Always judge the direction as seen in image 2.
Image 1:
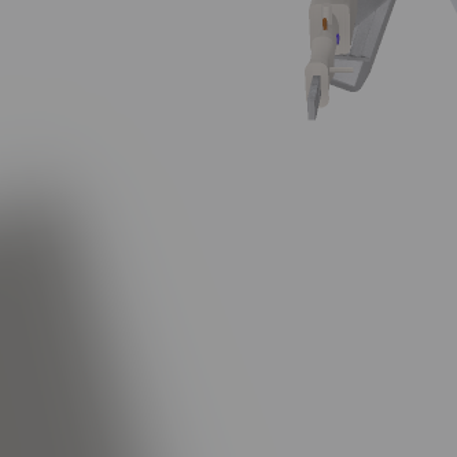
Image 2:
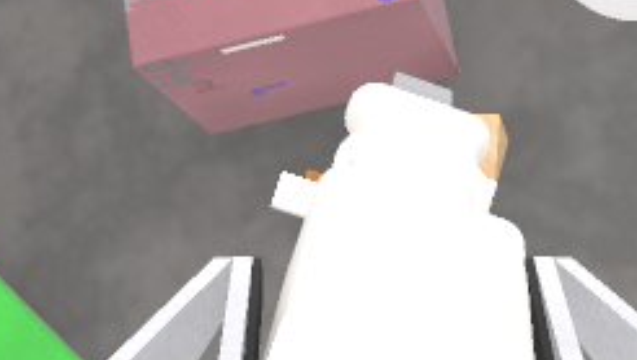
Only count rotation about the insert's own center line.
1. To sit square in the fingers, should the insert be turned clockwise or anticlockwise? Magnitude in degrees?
Anticlockwise, 18°
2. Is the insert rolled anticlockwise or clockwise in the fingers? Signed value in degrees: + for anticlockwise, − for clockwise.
-18
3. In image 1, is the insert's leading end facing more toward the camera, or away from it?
Toward
